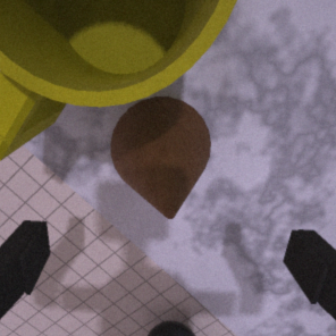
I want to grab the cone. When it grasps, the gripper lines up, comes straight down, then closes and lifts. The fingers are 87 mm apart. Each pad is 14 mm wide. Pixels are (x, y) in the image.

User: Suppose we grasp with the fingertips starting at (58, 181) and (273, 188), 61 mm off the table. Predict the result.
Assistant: It's held firmly, and lifts cleanly.
